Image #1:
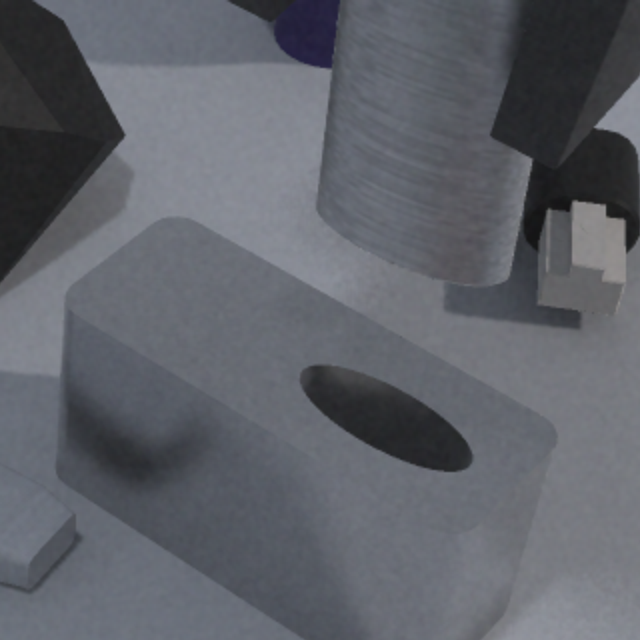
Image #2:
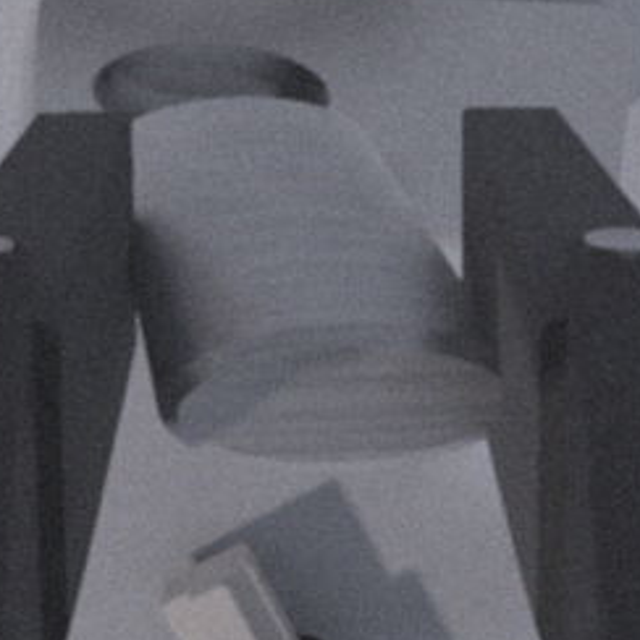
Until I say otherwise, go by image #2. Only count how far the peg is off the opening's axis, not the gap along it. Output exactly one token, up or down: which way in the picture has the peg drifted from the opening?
up

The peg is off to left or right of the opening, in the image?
Right

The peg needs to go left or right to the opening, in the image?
Left

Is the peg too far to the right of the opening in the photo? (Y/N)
Y

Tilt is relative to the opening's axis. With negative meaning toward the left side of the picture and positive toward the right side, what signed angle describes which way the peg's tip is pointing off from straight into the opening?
-3°

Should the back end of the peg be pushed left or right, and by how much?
Left, 3°

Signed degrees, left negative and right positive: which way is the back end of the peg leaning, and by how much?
+3°

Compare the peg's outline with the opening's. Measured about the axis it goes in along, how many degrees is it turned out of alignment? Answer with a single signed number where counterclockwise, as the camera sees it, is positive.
+4 degrees

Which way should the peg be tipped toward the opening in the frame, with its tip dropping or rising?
dropping

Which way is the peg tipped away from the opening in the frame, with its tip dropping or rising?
rising
